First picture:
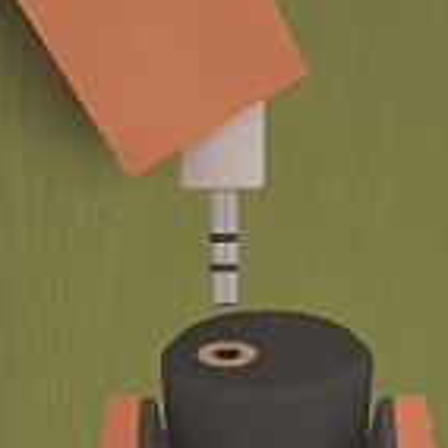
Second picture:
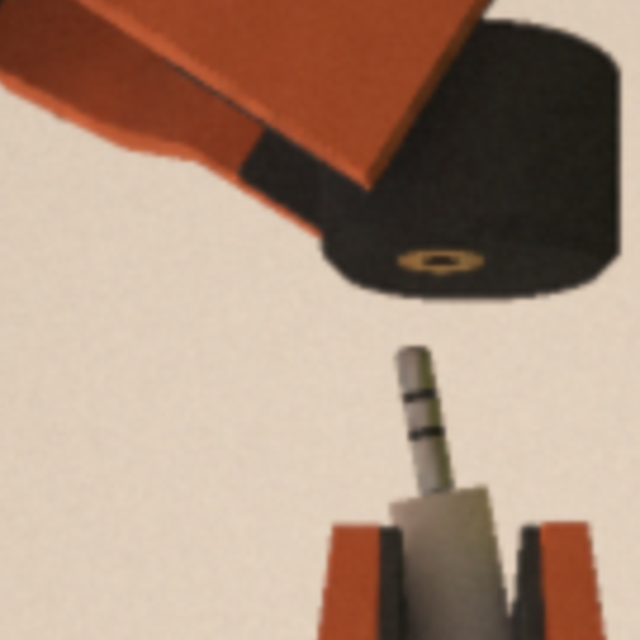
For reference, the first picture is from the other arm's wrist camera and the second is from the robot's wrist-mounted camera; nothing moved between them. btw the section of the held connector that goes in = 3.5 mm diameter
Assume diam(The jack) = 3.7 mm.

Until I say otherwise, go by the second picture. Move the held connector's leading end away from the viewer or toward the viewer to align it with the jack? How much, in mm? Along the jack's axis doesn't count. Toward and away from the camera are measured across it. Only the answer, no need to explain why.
0.2 mm toward
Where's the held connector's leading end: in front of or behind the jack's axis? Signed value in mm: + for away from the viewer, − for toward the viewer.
0.2
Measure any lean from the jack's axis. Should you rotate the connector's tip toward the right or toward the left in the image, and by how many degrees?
Toward the right, 10°
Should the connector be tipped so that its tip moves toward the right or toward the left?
Its tip should move toward the right.
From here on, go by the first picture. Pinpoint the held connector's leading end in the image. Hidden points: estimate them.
(225, 304)
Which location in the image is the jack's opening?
(227, 353)
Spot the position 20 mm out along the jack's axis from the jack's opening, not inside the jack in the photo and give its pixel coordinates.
(222, 201)
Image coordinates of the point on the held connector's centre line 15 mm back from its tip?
(222, 176)
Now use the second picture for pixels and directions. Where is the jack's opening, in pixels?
(441, 260)
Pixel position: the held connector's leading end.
(411, 348)
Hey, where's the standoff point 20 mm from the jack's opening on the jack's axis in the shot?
(442, 474)
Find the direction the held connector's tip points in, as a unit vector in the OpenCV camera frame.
[-0.18, -0.98, -0.03]
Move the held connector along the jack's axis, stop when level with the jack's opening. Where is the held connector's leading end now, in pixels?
(410, 261)
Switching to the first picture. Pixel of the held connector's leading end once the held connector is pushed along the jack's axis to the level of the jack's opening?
(226, 363)
